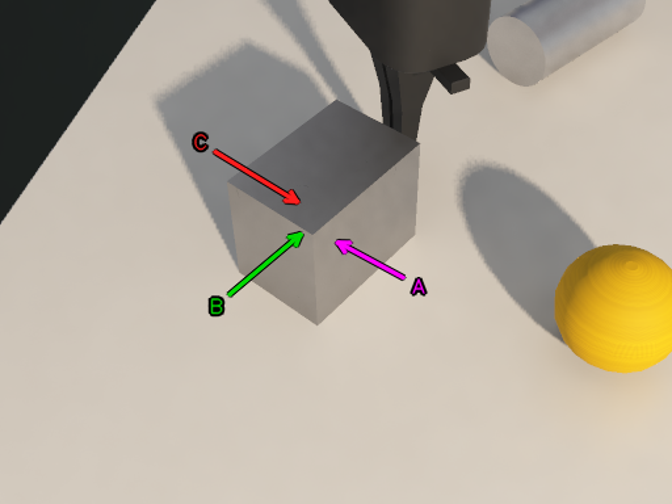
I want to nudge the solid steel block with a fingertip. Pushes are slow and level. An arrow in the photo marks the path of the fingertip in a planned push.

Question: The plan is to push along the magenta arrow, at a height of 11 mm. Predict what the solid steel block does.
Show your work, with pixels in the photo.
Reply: The push goes from [403, 277] to [338, 242].
In the photo, it goes mostly left.
The center of mass is at [327, 209]. Projected to the push's height, it's at [328, 237].
The push's line passes through the center of mass.
Pushing left, through the center of mass, slides it with almost no turn.
Answer: It slides along with almost no turn.
